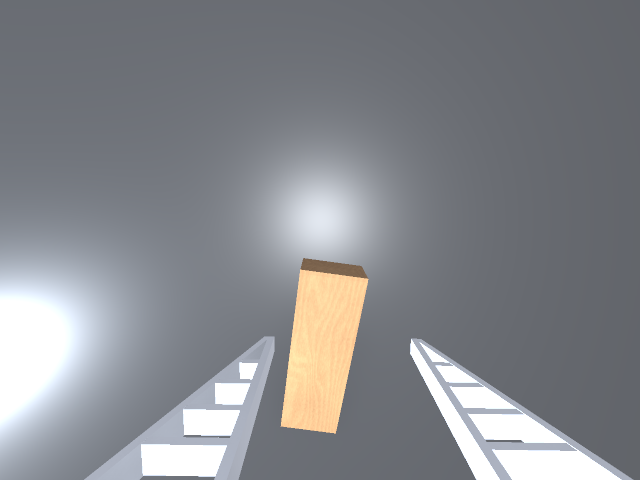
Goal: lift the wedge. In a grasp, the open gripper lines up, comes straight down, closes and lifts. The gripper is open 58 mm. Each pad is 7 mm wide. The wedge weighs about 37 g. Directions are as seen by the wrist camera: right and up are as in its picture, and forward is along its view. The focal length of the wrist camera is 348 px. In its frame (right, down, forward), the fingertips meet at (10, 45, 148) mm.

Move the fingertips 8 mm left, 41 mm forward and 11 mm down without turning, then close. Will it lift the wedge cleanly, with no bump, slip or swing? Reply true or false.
false
